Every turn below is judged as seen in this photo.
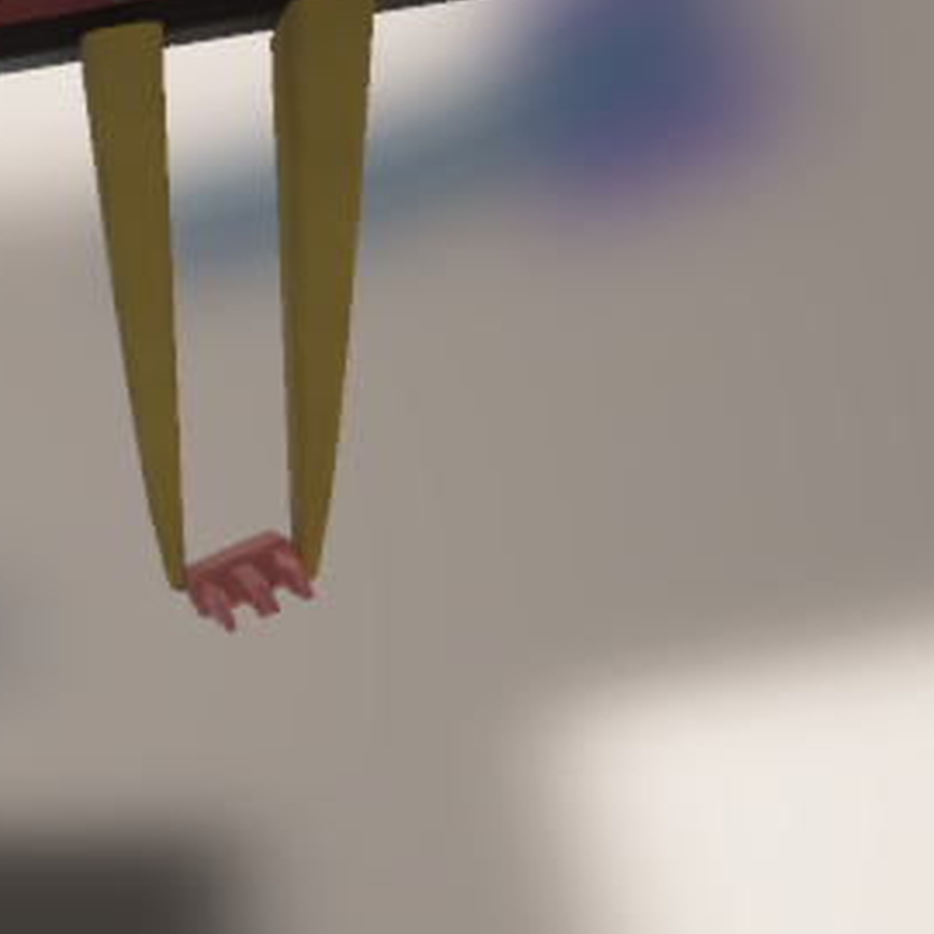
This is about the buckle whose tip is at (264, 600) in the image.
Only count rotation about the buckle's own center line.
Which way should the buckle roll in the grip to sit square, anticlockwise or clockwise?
clockwise
